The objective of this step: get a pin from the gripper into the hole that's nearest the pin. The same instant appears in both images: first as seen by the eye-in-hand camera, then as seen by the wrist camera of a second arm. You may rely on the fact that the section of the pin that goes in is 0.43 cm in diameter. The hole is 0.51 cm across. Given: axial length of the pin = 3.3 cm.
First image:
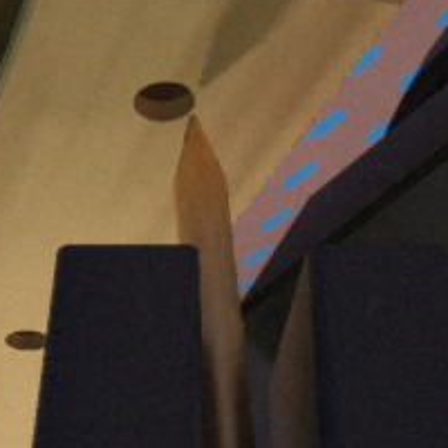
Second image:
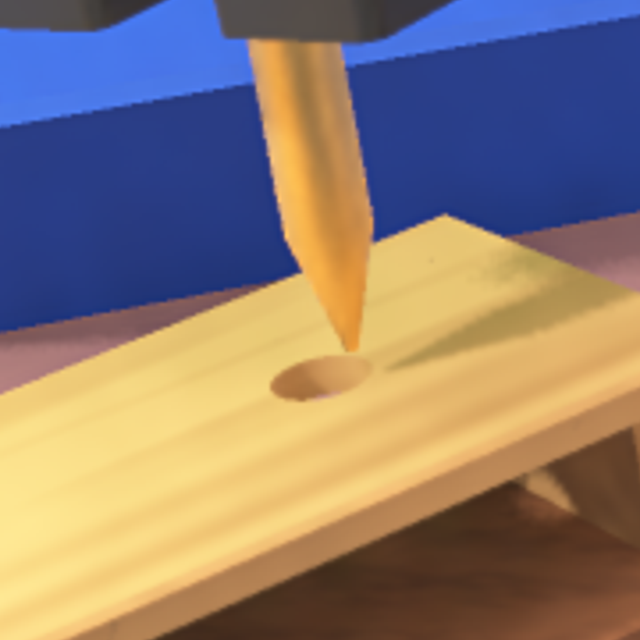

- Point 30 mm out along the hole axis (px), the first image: (178, 439)
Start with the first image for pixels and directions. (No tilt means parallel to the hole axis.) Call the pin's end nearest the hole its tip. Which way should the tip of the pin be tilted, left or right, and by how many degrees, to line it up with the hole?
Right, 2 degrees
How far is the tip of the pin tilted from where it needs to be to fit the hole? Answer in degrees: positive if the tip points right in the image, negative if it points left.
-2°
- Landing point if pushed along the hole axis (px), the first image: (192, 99)
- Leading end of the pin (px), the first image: (192, 116)
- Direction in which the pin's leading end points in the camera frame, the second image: [0.21, 0.92, 0.33]
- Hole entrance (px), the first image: (164, 102)
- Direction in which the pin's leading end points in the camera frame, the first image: [-0.06, -0.92, 0.38]
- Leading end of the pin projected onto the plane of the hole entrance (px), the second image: (358, 381)
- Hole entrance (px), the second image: (321, 377)
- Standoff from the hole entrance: 1.7 mm
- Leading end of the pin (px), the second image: (351, 349)
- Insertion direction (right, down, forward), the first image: [-0.02, -0.93, 0.38]
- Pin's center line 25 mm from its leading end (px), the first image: (220, 395)
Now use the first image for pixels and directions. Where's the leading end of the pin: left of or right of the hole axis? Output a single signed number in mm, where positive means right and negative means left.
+2.3
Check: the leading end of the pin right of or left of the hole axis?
Right
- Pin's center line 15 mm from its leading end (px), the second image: (297, 62)
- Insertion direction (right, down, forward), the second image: [0.23, 0.92, 0.30]
